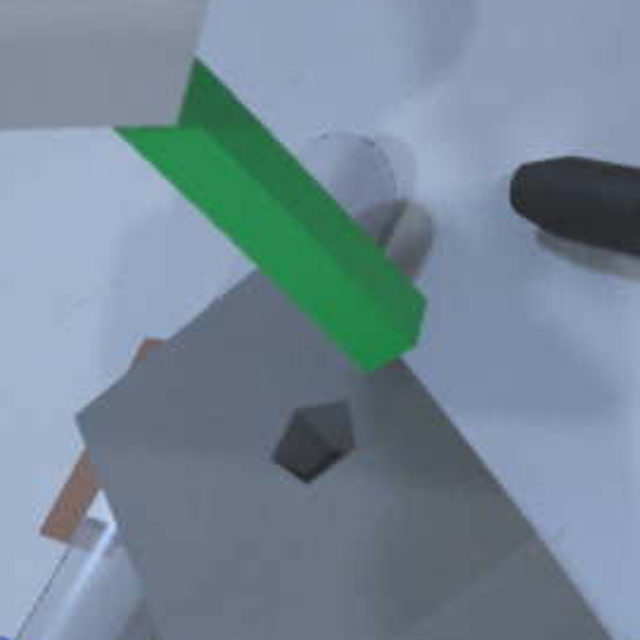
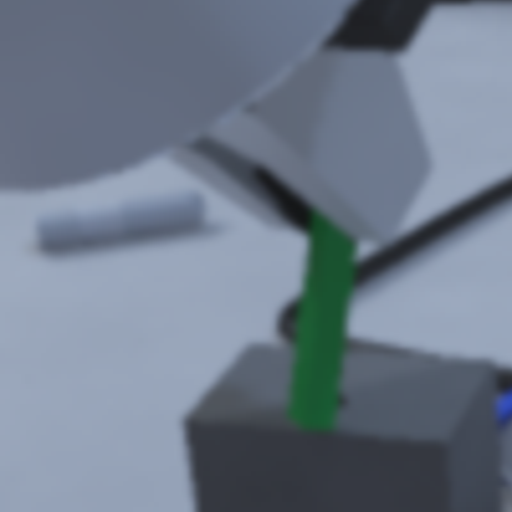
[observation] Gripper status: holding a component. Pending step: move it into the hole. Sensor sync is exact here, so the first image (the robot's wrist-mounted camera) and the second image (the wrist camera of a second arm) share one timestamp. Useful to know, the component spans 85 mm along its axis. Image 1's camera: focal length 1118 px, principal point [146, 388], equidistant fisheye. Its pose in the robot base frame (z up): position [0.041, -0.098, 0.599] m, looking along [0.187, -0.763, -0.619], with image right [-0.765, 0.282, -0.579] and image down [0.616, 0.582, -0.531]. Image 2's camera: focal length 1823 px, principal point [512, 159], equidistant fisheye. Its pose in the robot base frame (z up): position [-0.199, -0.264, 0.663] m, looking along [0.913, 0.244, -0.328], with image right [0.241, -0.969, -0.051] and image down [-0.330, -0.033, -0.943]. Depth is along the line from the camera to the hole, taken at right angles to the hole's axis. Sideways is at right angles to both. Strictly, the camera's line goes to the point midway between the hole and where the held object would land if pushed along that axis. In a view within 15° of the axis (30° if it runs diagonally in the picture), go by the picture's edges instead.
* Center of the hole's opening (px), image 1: [315, 439]
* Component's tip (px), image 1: [389, 332]
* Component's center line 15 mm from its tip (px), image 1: [277, 218]
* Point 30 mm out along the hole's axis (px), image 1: [102, 219]
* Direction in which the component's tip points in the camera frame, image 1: [0.69, 0.57, 0.45]
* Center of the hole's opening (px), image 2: [324, 401]
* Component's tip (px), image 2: [313, 419]
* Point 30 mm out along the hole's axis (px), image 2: [307, 231]
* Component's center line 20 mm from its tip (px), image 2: [327, 303]
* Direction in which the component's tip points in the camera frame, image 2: [-0.15, 0.95, 0.29]
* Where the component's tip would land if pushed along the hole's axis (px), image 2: [315, 432]
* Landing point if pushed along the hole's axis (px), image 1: [401, 348]
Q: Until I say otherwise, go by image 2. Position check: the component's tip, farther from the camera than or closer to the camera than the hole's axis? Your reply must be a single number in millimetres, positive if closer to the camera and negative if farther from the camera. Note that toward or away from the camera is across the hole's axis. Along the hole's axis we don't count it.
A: 10.6
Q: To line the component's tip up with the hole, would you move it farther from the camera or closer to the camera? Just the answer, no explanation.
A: Farther
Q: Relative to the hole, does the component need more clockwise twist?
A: No.
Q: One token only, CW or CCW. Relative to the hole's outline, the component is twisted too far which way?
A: CW
